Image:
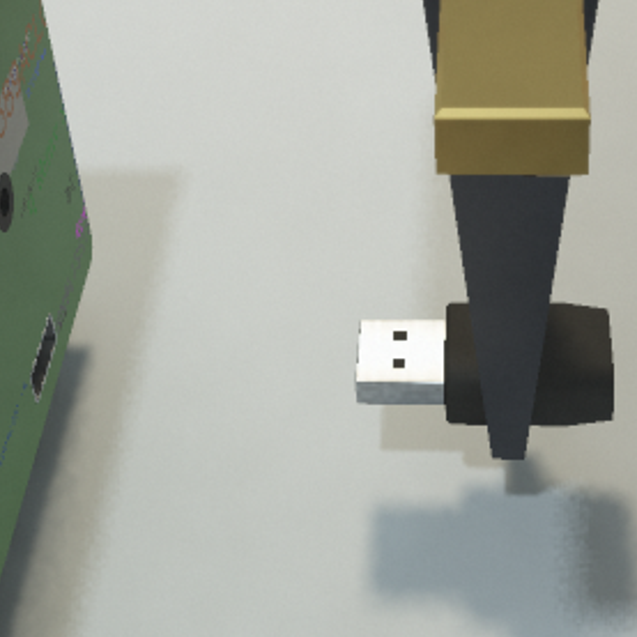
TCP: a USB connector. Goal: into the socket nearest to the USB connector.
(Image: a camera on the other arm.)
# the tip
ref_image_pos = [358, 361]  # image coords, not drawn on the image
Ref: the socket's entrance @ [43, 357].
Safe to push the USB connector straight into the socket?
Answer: Yes. It's lined up and straight, so slide it straight in.
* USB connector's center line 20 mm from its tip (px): [505, 362]
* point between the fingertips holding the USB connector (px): [508, 391]
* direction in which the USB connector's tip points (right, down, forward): [-0.99, 0.01, 0.14]
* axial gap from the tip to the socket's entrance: 44.6 mm
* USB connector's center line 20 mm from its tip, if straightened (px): [505, 363]
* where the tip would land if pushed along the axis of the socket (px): [43, 356]
